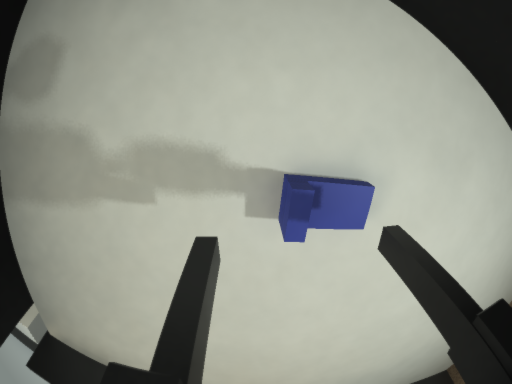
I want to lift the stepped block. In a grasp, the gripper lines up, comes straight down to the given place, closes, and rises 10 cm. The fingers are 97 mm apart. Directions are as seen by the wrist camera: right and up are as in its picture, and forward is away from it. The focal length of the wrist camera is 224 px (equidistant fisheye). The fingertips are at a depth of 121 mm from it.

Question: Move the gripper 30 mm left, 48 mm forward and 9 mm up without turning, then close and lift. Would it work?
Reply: Yes

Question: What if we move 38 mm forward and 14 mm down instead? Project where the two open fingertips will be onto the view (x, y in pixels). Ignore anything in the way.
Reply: (228, 254) and (353, 246)

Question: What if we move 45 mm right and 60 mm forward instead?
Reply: (285, 230) and (386, 222)

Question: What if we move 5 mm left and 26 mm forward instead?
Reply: (218, 238) and (356, 231)

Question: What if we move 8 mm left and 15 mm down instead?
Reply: (205, 273) and (366, 262)
